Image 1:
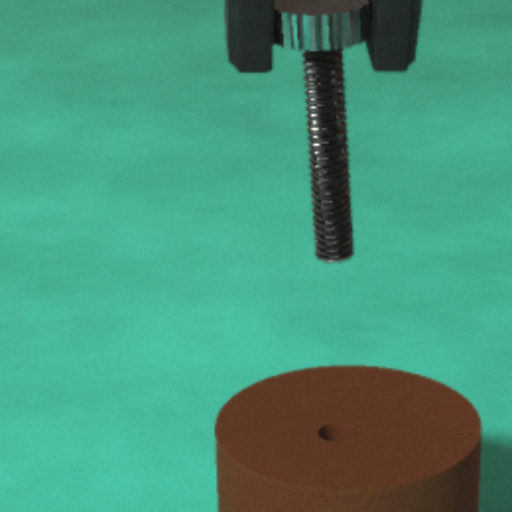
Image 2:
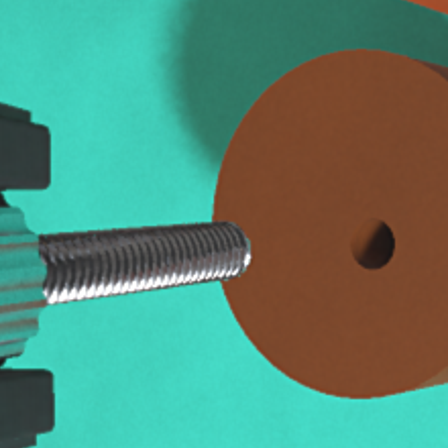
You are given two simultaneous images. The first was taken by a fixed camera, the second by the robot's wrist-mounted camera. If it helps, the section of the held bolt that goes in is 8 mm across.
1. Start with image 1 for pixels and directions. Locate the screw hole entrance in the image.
[337, 432]
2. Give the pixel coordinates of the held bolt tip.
[334, 255]
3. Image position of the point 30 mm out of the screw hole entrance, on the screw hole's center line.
[337, 301]
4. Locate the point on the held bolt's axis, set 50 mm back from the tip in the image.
[320, 9]
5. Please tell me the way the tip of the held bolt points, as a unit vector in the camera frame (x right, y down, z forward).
[0.04, 0.90, 0.44]
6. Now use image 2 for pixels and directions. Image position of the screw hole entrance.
[372, 244]
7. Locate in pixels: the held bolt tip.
[228, 249]
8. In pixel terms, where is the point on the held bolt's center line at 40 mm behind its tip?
[11, 273]
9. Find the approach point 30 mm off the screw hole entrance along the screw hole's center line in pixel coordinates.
[265, 244]
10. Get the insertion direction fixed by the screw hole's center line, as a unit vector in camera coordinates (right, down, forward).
[0.51, -0.09, 0.86]
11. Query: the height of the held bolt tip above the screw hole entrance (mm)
40 mm
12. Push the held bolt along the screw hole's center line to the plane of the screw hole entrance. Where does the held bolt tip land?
[377, 248]
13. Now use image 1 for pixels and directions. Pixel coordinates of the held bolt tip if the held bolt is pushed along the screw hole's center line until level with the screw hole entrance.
[335, 434]
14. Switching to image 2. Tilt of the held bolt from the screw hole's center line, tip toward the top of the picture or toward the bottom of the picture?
Up
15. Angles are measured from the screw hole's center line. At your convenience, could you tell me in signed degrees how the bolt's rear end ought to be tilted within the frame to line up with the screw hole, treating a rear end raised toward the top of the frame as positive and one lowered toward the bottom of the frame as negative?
+3°
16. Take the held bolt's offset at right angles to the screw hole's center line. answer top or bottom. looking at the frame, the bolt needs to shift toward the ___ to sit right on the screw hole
top
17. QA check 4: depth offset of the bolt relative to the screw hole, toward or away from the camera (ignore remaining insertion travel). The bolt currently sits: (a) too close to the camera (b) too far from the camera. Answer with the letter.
a
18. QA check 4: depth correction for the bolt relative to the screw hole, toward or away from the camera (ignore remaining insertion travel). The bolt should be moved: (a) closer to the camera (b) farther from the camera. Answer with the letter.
b
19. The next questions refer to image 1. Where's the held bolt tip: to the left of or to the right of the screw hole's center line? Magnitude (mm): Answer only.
Left, 1 mm
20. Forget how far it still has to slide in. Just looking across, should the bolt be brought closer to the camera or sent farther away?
farther away
